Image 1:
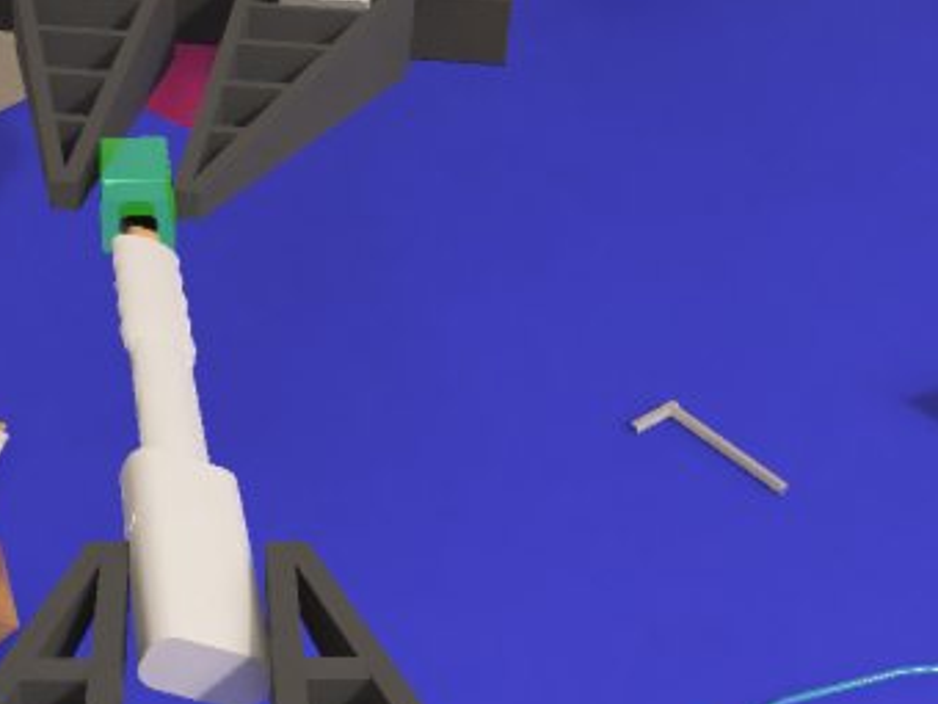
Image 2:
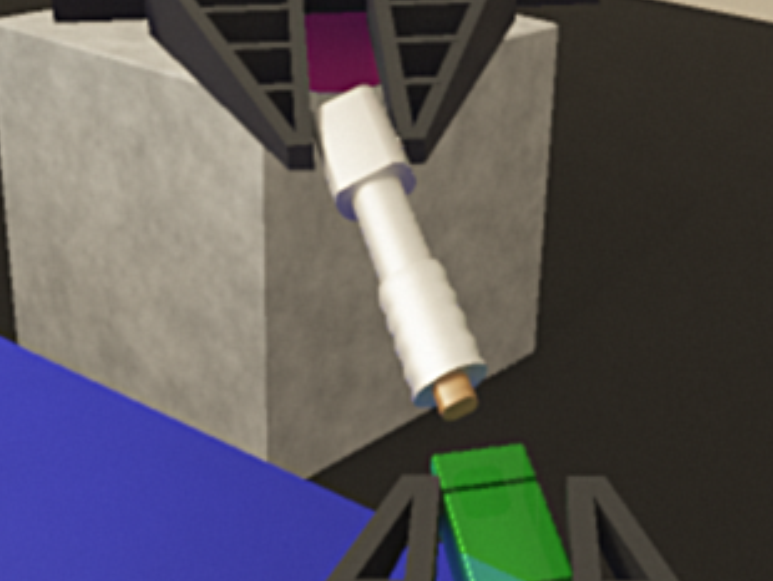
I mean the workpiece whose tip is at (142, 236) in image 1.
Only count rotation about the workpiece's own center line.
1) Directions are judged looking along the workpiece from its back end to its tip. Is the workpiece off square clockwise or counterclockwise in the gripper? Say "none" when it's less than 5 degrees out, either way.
Clockwise

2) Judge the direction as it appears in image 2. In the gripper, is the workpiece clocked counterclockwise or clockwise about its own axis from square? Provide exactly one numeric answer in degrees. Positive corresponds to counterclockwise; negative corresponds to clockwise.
24

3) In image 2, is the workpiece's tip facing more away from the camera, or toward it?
Toward

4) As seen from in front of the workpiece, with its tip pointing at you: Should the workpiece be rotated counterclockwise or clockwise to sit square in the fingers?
Clockwise

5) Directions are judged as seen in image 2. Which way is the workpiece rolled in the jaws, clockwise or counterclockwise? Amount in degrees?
Counterclockwise, 24 degrees
